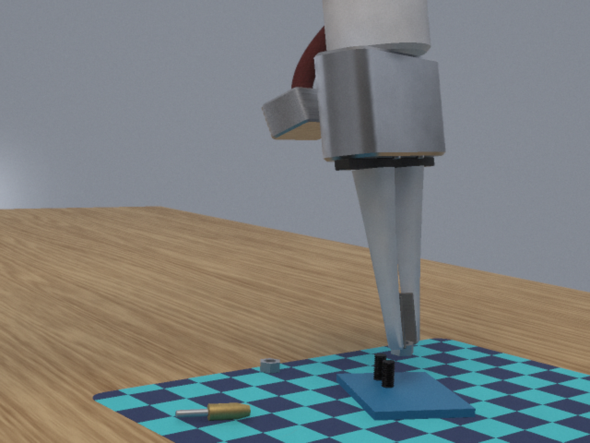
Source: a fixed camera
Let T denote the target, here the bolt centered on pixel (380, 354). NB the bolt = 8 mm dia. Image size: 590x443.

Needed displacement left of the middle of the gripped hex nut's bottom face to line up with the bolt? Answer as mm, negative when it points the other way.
13
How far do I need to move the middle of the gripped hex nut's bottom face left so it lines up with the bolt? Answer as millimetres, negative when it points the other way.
13
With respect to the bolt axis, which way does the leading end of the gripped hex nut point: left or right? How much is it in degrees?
right, 1.6 deg
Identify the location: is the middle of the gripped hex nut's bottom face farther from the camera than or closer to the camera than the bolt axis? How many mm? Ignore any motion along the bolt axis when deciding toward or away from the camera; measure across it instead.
Can't tell exactly from this view: somewhere between 15 mm closer and 3 mm closer. A closer look or another angle would help.
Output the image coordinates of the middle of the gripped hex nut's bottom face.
[402, 353]
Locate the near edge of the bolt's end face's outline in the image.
[380, 356]
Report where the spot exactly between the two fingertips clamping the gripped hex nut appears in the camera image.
[404, 346]
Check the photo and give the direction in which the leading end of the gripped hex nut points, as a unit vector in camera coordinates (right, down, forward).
[0.00, 0.99, 0.15]
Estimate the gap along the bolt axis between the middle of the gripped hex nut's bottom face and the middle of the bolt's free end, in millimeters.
3 mm
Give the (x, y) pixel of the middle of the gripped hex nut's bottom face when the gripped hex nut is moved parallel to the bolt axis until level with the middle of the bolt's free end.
[401, 358]
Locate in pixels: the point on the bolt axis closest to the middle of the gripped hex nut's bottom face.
[380, 349]
